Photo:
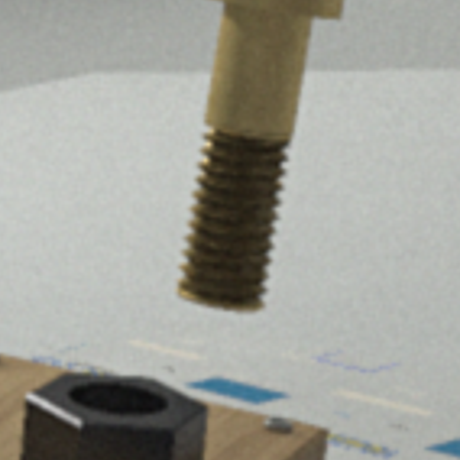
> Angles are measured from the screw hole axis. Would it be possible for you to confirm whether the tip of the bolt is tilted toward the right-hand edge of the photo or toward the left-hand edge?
It is tilted toward the left-hand edge.
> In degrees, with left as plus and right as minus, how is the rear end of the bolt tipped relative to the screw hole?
-4°
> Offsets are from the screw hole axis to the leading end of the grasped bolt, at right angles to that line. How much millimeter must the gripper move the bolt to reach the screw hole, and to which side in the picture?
11.6 mm to the left
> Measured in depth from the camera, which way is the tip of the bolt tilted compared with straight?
Toward the camera
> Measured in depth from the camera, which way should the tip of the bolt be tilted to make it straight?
Away from the camera
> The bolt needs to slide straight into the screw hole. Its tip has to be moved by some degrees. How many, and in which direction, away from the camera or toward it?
5 degrees, away from the camera.
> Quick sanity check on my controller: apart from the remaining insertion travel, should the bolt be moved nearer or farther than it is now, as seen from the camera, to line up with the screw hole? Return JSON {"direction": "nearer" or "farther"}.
{"direction": "nearer"}
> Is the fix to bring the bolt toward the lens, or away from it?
Toward the lens, 9.7 mm.
